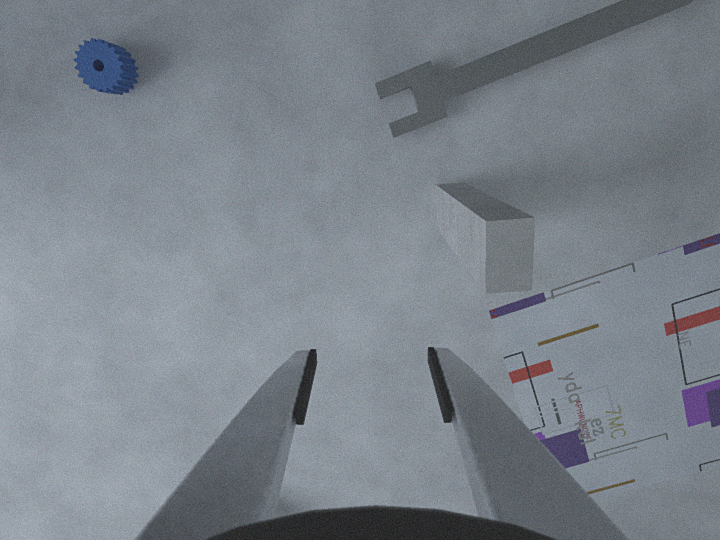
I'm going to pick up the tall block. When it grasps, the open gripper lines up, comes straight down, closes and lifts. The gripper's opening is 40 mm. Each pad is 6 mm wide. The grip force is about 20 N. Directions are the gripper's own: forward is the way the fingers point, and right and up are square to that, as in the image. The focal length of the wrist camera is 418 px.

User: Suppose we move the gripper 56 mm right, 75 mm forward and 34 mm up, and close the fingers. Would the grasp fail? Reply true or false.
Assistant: false

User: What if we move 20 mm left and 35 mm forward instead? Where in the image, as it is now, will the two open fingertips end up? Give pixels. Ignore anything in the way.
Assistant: [280, 317] and [370, 315]

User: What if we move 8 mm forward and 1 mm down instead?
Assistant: [319, 347] and [424, 345]

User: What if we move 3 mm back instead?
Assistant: [316, 360] and [428, 358]

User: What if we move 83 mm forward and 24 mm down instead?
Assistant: [336, 320] and [406, 319]

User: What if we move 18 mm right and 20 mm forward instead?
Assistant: [365, 330] and [464, 328]

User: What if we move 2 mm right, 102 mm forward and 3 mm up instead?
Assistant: [340, 264] and [407, 263]

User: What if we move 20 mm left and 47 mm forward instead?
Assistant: [285, 306] and [370, 304]

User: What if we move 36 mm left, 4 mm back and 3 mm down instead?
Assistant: [217, 370] and [328, 368]
